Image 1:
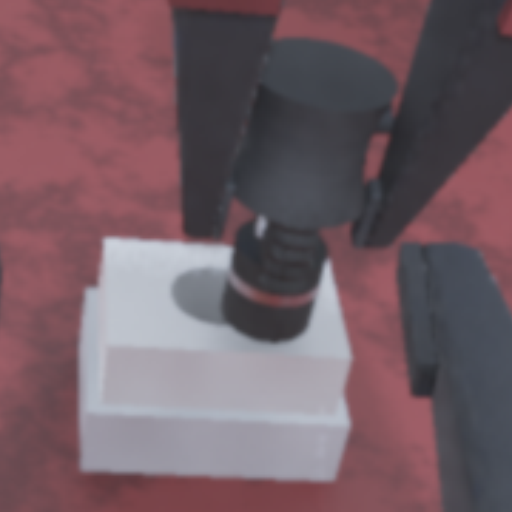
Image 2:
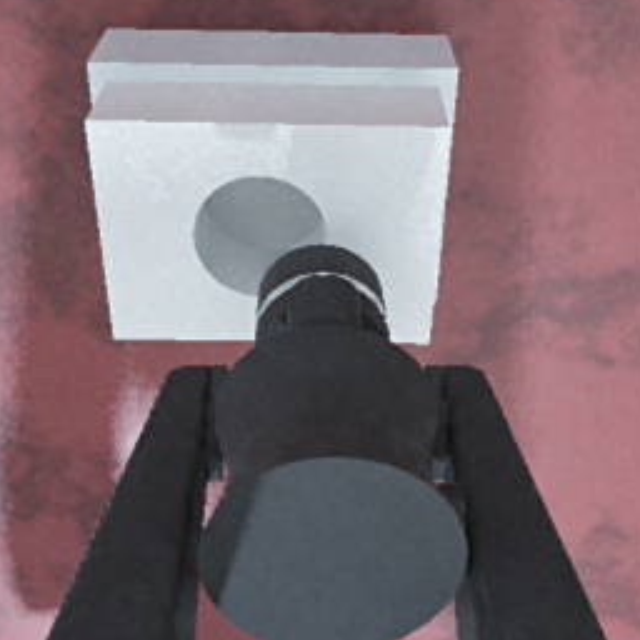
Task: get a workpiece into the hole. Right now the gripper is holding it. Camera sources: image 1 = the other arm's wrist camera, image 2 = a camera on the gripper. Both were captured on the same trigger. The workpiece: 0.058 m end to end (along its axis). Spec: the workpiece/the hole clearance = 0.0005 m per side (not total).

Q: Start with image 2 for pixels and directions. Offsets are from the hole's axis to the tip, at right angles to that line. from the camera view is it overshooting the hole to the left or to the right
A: to the right
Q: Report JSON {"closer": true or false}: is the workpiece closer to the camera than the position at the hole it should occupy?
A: {"closer": false}
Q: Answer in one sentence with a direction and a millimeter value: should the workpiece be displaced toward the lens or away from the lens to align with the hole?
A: It should be displaced 8.4 mm toward the lens.
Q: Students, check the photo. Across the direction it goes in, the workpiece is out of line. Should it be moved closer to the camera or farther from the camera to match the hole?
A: Closer
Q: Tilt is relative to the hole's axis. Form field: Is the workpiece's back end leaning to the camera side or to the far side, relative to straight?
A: The back end leans 2° to the camera side.
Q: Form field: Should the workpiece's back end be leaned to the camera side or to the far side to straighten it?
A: The back end should be leaned 2° to the far side.
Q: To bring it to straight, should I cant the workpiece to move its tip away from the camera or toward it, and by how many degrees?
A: Tip toward the camera, 2°
